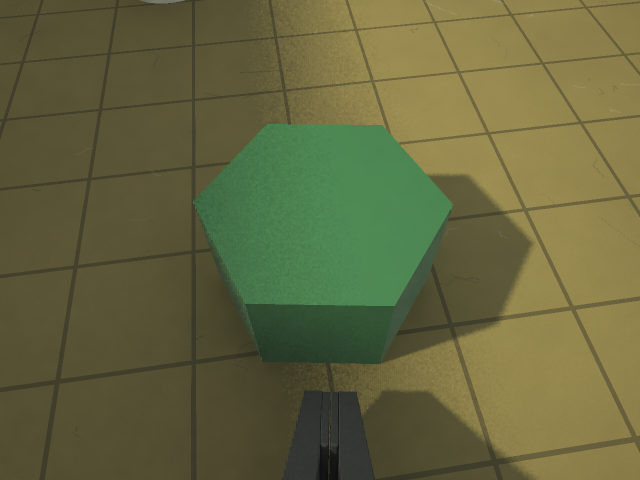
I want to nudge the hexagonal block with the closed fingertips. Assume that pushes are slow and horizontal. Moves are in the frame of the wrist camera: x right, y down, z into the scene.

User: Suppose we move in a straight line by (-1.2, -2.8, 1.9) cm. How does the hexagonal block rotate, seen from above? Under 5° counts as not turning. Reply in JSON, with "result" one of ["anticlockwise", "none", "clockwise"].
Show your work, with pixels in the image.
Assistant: The push goes from (329, 430) to (287, 304).
In the image, it goes mostly up.
The center of mass is at (322, 242). Projected to the push's height, it's at (322, 251).
The push's line passes left of the center of mass.
Pushing up, left of the center of mass, turns it clockwise.
Answer: {"result": "clockwise"}
